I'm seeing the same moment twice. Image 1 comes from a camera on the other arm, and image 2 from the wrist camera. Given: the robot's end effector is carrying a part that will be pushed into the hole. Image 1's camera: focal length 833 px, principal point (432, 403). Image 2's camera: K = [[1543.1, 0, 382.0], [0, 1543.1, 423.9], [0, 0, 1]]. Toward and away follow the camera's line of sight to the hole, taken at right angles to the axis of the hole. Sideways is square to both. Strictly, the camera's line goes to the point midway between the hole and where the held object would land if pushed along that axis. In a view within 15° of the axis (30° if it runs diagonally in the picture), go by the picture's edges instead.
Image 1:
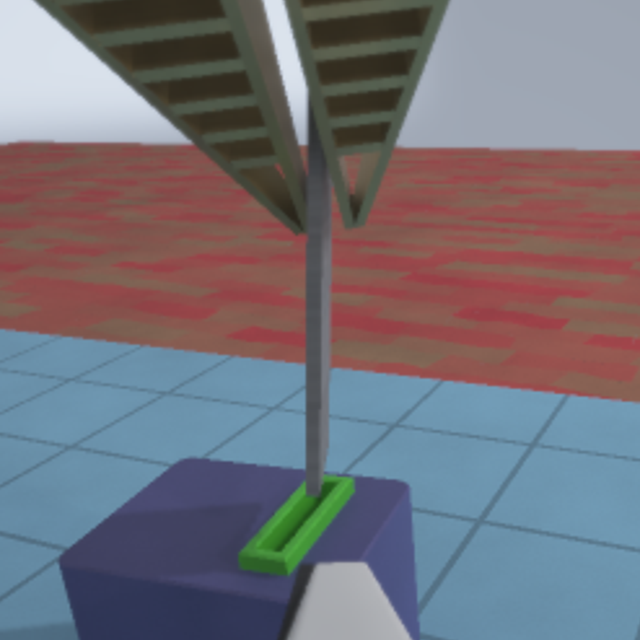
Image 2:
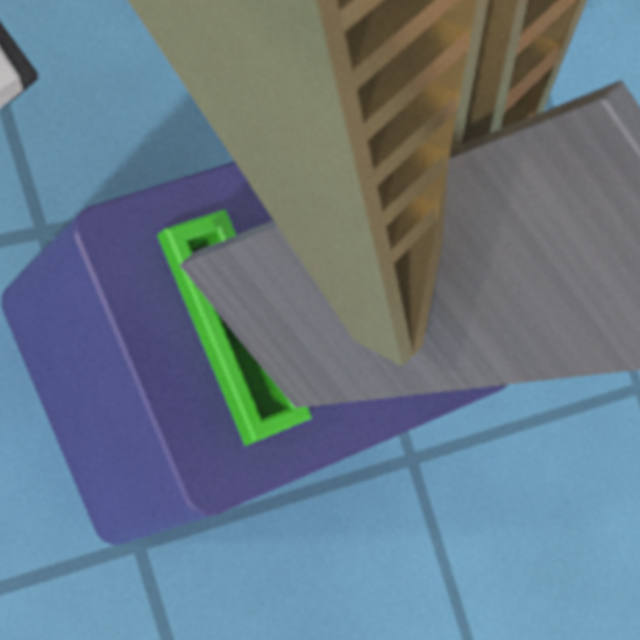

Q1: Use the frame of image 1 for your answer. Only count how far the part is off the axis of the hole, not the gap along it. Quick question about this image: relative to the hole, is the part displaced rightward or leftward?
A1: It's displaced rightward.

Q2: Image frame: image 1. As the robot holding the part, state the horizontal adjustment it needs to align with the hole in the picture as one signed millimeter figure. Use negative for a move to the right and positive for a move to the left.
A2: +3.9 mm

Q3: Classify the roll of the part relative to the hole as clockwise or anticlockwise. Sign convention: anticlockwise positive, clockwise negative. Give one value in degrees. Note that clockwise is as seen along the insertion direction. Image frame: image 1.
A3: 20

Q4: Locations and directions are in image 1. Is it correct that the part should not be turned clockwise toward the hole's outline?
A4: No

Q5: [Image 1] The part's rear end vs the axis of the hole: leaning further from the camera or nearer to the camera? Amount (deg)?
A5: 4° further

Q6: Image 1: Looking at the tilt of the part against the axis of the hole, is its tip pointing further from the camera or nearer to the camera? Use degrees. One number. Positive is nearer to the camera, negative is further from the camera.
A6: 4
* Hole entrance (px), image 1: (299, 511)
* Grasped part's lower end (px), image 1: (317, 470)
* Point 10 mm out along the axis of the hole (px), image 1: (293, 459)
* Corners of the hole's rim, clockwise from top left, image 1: (316, 478), (338, 480), (279, 550), (255, 547)
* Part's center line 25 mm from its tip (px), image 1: (319, 323)
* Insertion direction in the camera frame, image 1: [0.05, 0.92, 0.40]
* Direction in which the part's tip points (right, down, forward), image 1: [-0.05, 0.95, 0.31]
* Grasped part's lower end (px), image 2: (244, 331)
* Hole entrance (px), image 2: (240, 324)
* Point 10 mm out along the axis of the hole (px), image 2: (273, 304)
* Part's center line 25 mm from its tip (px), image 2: (333, 309)
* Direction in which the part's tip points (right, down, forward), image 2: [-0.44, 0.03, 0.90]
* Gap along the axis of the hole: 7.6 mm
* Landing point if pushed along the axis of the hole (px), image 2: (220, 345)
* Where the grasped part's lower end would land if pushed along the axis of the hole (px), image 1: (322, 509)
